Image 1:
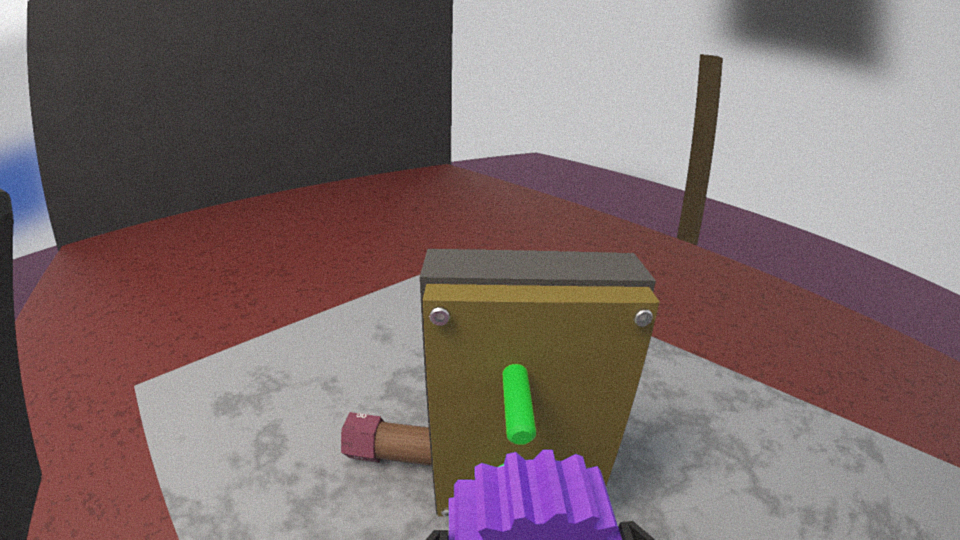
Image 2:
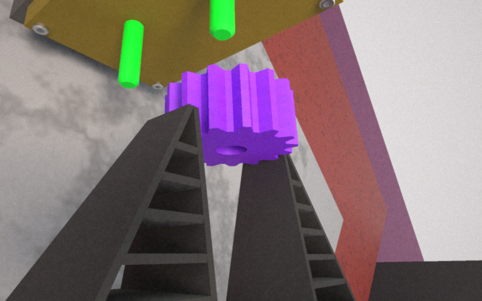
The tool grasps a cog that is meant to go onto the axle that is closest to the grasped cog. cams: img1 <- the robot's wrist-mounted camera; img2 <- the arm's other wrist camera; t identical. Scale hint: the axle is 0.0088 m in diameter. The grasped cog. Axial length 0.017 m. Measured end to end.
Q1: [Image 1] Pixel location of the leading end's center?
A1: (527, 500)
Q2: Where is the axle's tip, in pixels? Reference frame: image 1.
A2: (521, 437)
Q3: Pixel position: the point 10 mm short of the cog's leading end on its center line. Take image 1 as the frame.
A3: (532, 532)
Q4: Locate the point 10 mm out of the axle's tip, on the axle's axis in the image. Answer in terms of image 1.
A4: (524, 463)
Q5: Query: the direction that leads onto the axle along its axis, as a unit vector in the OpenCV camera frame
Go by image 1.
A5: [0.00, -0.42, 0.91]
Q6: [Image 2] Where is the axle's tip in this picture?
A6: (222, 34)
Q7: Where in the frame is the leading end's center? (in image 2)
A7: (229, 97)
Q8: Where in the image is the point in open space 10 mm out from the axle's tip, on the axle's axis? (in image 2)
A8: (222, 59)
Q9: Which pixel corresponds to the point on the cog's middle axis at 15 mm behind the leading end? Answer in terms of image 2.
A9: (231, 142)
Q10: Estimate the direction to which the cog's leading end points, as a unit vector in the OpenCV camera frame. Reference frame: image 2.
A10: [-0.05, -0.95, 0.30]
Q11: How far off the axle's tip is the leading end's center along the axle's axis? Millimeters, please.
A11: 25.1 mm
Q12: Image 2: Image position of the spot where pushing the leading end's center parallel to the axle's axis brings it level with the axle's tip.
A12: (228, 30)
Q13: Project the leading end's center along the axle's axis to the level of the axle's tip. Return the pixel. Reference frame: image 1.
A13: (521, 430)
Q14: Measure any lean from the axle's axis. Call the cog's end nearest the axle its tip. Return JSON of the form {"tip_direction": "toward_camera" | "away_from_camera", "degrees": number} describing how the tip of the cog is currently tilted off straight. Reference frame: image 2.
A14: {"tip_direction": "toward_camera", "degrees": 2}
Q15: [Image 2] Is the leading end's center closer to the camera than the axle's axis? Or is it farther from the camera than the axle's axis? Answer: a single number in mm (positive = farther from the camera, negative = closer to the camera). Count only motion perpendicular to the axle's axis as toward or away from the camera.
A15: -2.4
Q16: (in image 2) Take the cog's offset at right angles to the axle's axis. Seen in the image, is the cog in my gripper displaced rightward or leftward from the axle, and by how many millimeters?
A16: Rightward, 2.1 mm
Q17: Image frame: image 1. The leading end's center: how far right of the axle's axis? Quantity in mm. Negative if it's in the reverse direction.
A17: 0.0
